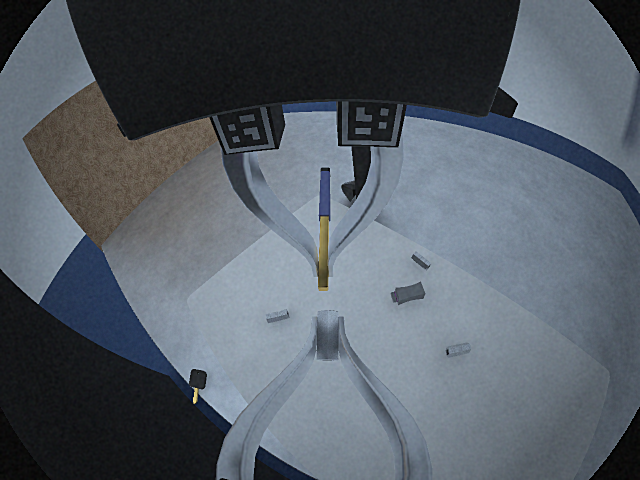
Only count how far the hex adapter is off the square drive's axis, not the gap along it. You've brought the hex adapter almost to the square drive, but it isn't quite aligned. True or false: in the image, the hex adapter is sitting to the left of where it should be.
False

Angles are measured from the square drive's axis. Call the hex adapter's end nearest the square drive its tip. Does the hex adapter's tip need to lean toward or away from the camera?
It needs to lean away from the camera.

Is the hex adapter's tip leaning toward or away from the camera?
It's leaning toward the camera.

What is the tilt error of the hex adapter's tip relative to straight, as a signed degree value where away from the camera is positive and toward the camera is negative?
-5°
